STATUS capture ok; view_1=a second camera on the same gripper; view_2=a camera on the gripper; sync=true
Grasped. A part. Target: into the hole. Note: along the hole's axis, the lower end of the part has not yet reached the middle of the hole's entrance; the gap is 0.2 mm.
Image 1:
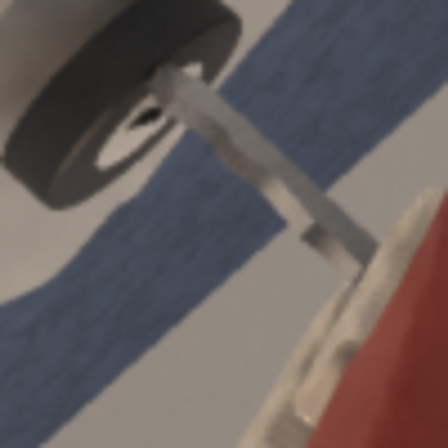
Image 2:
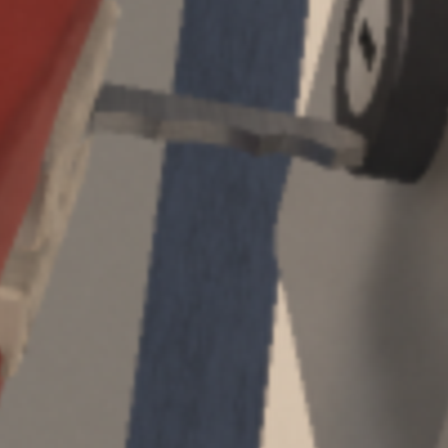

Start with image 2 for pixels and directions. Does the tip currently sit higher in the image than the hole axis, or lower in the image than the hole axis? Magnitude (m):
0.0093 m lower

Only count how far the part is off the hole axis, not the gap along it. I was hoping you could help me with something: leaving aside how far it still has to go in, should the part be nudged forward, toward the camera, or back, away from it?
back

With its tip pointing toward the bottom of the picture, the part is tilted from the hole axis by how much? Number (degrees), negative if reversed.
1
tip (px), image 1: (157, 74)
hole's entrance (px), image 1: (149, 115)
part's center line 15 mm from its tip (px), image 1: (289, 196)
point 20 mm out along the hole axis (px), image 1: (317, 268)
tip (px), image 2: (362, 151)
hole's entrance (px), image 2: (367, 45)
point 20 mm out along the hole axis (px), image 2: (148, 10)
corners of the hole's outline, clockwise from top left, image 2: (365, 15), (377, 49), (370, 76), (358, 40)
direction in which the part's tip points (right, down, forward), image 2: [0.96, 0.19, 0.21]
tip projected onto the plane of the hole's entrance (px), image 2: (364, 151)
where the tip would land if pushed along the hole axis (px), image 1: (156, 72)

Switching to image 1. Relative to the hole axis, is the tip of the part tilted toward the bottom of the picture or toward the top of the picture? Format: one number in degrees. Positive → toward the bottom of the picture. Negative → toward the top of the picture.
-1
